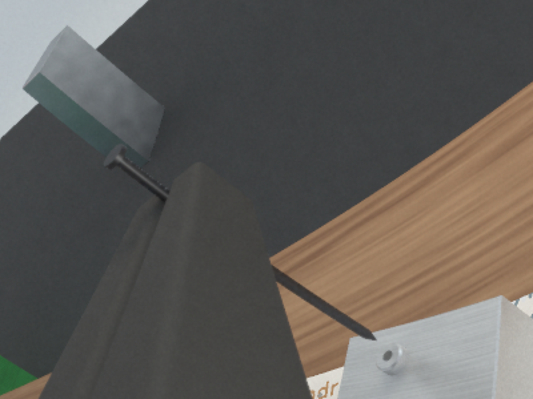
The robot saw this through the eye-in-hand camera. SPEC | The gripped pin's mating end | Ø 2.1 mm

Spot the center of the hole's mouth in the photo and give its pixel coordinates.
(387, 355)
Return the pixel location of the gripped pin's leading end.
(376, 340)
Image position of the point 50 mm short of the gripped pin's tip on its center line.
(188, 212)
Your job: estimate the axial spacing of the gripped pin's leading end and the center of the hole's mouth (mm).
2.8 mm
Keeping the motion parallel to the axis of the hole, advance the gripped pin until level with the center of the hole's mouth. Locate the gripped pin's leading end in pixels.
(384, 345)
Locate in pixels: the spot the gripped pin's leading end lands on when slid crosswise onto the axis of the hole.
(378, 350)
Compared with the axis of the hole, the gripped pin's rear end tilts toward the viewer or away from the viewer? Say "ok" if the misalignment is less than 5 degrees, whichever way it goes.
ok
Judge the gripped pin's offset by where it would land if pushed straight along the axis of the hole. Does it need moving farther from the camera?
No.
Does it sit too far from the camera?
Yes.
